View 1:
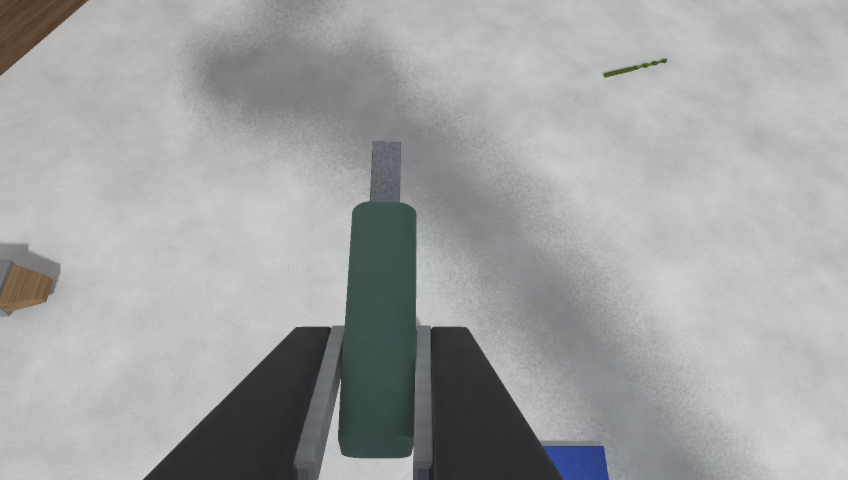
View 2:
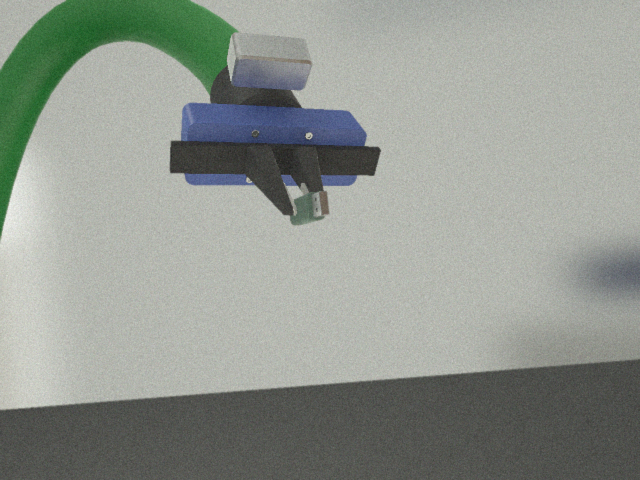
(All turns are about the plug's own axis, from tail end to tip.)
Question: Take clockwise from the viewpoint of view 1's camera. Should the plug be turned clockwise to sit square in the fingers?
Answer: no
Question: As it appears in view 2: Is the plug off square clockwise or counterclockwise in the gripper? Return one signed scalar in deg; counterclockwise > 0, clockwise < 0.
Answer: 4
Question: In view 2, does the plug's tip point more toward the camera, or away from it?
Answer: toward
